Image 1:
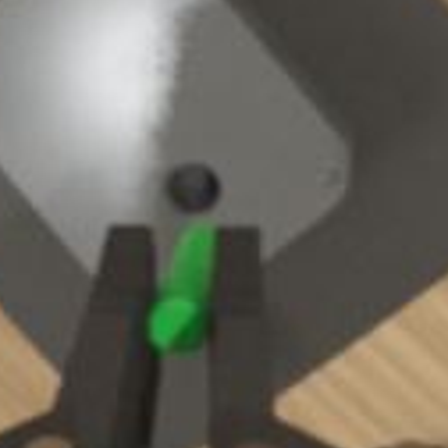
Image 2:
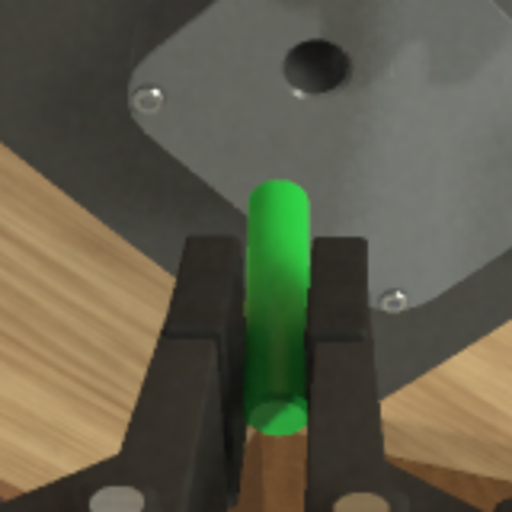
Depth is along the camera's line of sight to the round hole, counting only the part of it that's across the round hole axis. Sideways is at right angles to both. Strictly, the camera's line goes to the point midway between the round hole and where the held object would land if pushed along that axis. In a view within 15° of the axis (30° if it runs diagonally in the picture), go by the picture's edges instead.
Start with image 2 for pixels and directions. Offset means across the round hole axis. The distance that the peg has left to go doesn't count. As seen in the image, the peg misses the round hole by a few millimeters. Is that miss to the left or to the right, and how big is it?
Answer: To the left, 7 mm

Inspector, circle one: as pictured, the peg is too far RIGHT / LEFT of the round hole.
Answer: Left

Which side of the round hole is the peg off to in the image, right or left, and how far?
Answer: Left, 7 mm

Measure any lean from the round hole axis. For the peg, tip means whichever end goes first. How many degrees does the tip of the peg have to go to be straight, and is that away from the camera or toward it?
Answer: 2°, away from the camera

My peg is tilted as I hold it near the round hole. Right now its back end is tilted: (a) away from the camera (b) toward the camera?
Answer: a

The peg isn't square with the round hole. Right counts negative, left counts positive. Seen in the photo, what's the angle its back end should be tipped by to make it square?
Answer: -2°
